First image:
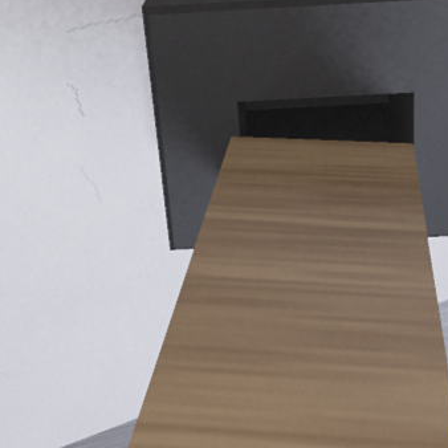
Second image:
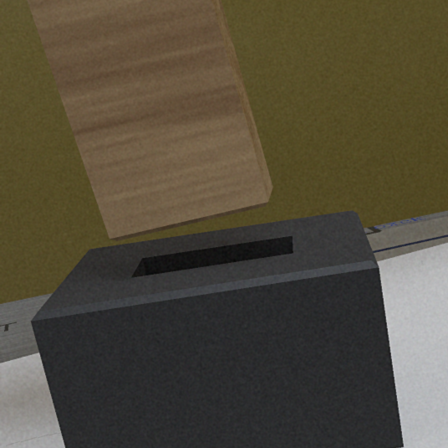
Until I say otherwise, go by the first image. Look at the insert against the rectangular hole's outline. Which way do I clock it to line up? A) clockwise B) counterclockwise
B
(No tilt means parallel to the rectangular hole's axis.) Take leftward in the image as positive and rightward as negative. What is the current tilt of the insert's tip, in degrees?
-6°
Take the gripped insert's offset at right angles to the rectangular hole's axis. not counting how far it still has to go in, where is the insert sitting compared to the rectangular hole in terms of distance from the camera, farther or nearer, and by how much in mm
farther, 4 mm
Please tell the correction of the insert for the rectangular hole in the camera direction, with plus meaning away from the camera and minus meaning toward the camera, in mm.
-4 mm
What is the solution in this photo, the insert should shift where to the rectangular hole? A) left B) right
B
